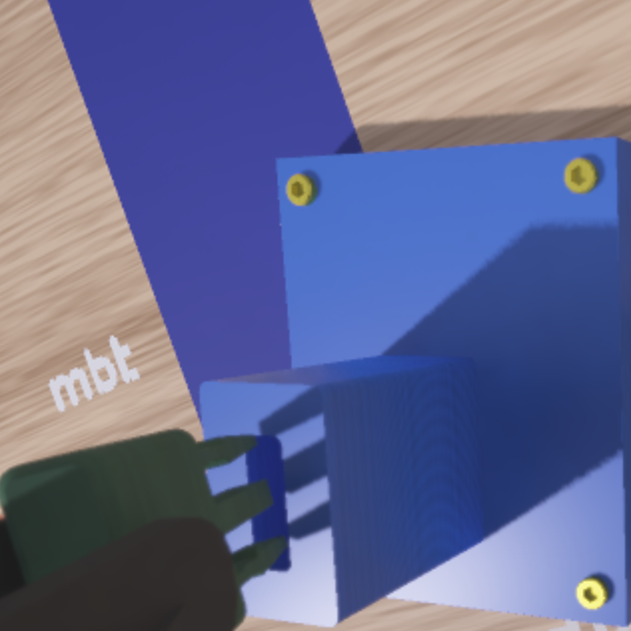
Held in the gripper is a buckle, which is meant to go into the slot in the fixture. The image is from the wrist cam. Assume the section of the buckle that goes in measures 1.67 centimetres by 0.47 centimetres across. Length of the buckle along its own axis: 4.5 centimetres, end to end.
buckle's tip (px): (251, 495)
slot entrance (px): (267, 503)
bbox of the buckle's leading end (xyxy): [214, 433, 288, 557]
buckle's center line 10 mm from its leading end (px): (226, 509)
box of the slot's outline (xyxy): [244, 435, 290, 571]
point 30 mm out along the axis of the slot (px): (30, 584)
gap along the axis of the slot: 2.4 mm
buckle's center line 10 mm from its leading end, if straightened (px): (184, 517)
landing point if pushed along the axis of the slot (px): (266, 491)
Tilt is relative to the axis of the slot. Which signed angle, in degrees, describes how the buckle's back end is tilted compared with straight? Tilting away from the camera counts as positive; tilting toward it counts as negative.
-30°
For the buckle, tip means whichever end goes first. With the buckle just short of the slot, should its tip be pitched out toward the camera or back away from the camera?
Out toward the camera
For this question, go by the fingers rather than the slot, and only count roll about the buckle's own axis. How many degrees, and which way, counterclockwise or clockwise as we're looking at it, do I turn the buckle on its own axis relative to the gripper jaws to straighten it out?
14 degrees clockwise
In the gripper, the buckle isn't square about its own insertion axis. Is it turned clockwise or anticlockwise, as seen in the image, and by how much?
anticlockwise, 14°
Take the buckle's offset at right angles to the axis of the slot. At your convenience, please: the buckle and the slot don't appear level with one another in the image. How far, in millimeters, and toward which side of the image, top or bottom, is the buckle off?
Toward the top, 1.6 mm
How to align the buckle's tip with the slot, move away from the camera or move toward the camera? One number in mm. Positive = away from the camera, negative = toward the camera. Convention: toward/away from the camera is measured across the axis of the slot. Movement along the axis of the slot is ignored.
0.5
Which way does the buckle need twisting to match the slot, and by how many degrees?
Clockwise, 14°
